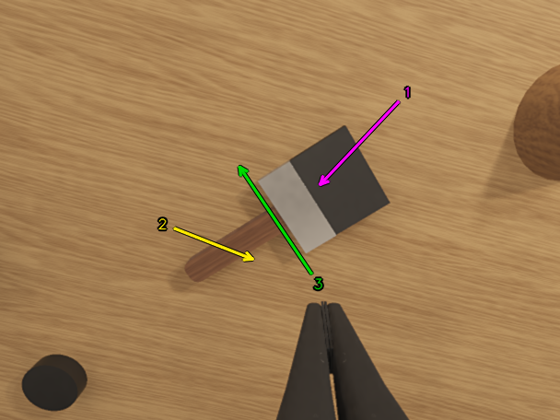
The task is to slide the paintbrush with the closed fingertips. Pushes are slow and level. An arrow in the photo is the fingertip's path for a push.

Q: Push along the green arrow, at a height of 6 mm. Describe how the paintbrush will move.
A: It slides, and turns clockwise by about 50° (seen from above).
